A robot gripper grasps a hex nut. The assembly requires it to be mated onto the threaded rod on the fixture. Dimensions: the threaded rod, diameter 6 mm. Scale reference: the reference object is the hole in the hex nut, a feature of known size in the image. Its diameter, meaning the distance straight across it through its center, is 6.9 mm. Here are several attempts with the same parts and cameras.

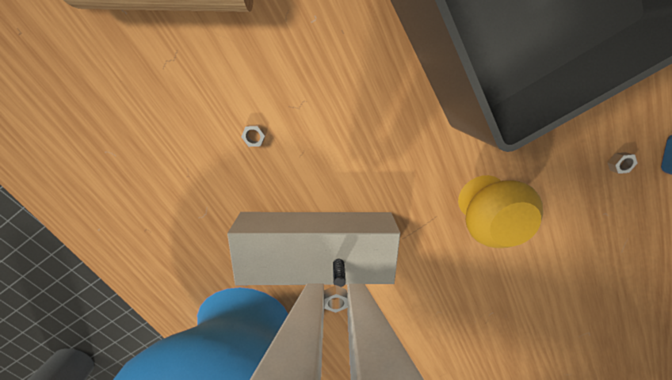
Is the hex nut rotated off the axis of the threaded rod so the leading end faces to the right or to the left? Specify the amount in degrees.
1° left
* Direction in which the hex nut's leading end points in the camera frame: [-0.05, -0.47, 0.88]
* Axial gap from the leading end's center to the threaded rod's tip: 7.2 mm

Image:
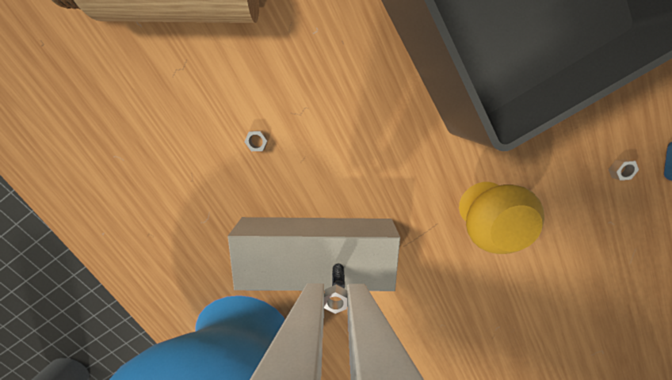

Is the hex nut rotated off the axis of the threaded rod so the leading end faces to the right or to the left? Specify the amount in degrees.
3° right
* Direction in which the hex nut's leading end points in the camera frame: [0.05, -0.36, 0.93]
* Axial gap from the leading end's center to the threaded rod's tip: 5.6 mm

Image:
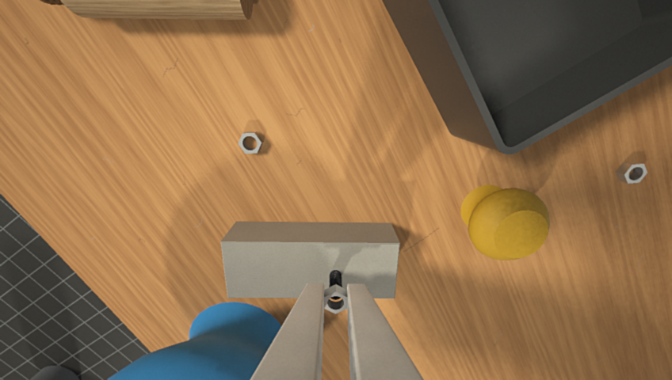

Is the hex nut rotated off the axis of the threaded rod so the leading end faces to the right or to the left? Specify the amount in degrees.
0°
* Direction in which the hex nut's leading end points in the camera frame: [-0.01, -0.31, 0.95]
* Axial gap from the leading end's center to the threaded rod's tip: 0.1 mm

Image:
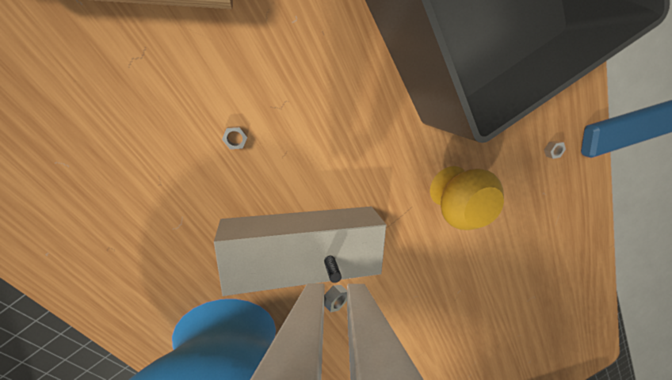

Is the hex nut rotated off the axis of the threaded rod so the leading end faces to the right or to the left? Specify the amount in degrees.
25° left
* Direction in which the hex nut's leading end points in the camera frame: [-0.66, -0.42, 0.63]
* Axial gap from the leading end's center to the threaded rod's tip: 9.7 mm

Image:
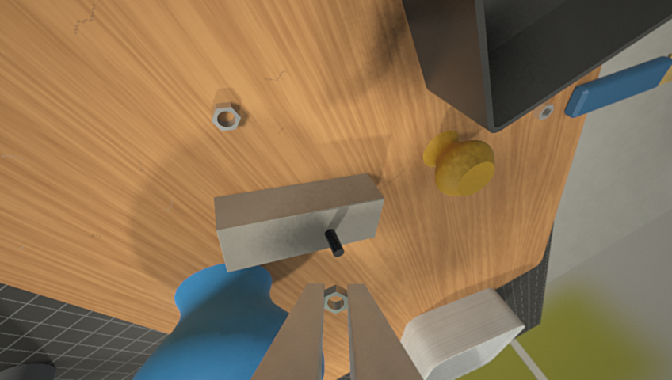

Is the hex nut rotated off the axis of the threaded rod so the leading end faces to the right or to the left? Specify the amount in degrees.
12° right
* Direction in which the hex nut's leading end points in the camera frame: [-0.01, -0.31, 0.95]
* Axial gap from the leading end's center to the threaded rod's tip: 20.6 mm

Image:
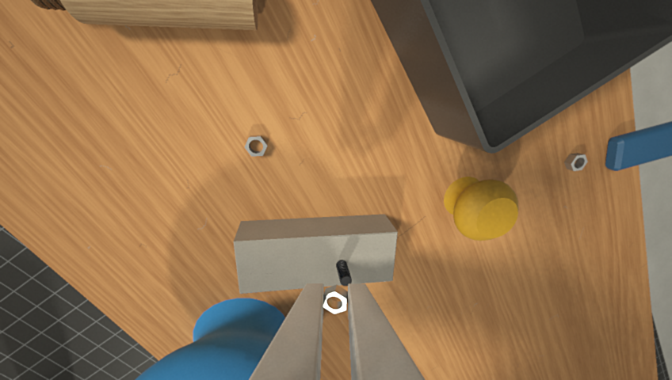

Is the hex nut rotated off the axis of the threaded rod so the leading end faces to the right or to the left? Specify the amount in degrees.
18° right
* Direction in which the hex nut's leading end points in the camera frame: [0.18, -0.32, 0.93]
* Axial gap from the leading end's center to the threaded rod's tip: 13.3 mm

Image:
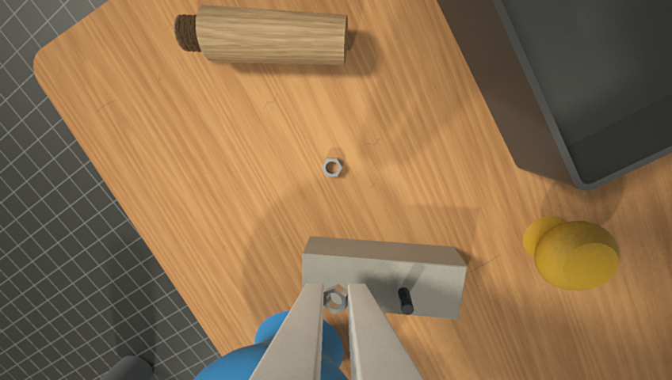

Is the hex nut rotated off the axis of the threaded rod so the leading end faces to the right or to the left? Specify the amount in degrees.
14° right
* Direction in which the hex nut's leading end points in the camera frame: [0.35, -0.05, 0.94]
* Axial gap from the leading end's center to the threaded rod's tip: 11.2 mm
